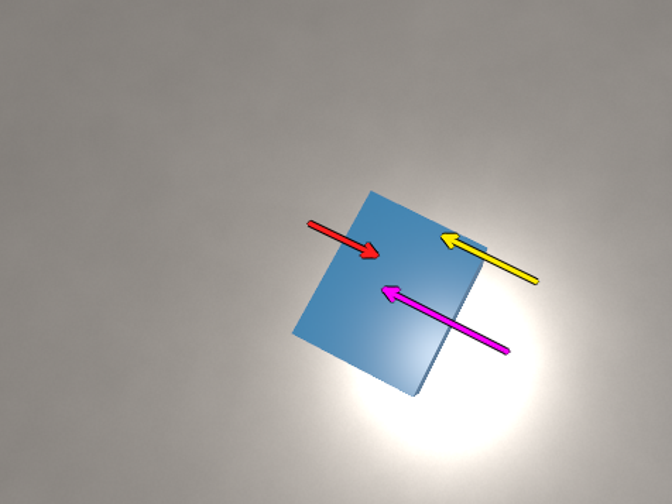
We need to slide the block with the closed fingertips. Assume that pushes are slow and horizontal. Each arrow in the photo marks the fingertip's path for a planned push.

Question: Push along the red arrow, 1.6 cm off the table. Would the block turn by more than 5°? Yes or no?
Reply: Yes

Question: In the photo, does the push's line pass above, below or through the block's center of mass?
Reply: Above it

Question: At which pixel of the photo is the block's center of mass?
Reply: (396, 297)

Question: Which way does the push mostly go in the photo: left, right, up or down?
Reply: right
